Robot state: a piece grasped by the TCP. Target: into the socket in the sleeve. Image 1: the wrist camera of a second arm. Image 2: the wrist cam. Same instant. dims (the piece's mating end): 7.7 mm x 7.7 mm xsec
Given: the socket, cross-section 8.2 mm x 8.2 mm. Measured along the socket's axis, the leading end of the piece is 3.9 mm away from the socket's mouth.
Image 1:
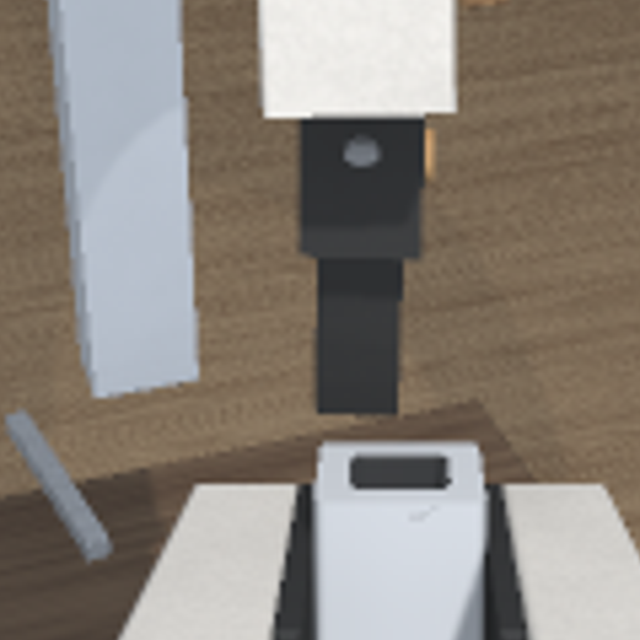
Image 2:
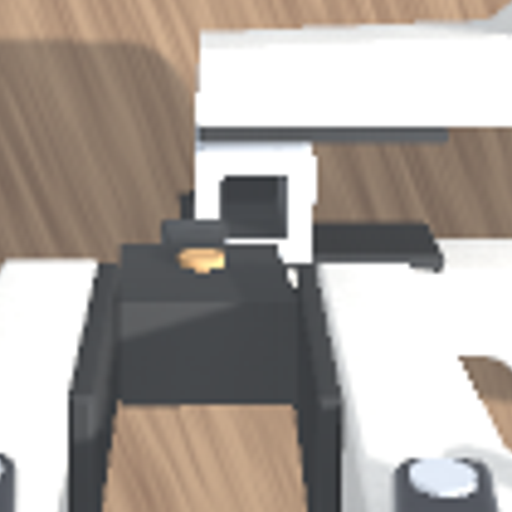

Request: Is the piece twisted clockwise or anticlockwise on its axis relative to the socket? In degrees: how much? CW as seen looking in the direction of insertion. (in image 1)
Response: 0°
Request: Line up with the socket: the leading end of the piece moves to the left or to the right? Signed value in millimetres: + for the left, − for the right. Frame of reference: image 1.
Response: -4
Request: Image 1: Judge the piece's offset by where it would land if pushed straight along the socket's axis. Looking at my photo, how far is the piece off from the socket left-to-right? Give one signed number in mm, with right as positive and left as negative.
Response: -4 mm
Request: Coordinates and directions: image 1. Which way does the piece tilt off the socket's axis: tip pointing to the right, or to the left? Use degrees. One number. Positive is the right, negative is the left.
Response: -2
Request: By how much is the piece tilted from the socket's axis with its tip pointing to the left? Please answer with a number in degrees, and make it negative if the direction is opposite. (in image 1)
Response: 2
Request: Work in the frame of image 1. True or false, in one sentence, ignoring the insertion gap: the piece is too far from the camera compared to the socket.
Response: True, it is too far from the camera.
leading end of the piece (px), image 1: (357, 401)
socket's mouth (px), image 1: (399, 471)
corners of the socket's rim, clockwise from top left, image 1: (355, 455), (444, 455), (447, 488), (352, 488)
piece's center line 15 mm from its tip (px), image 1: (361, 247)
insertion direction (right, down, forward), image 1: [0.00, 0.98, 0.22]
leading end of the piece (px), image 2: (191, 248)
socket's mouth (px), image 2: (254, 208)
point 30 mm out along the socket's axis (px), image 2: (270, 289)
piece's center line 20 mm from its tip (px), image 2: (199, 299)
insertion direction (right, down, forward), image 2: [0.00, -0.15, 0.99]
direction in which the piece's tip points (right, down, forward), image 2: [-0.04, -0.11, 0.99]
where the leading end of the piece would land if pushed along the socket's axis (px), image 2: (191, 238)
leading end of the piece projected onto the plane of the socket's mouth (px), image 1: (357, 440)
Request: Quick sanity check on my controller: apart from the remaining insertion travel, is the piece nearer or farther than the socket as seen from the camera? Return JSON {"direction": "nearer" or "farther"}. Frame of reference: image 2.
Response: {"direction": "farther"}
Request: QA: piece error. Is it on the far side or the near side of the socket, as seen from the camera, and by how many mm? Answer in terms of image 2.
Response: Far side, 3 mm
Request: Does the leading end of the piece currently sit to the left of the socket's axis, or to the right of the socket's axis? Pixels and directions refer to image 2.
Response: left
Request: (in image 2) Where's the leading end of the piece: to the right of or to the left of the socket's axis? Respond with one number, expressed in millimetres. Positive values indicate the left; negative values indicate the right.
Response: 8
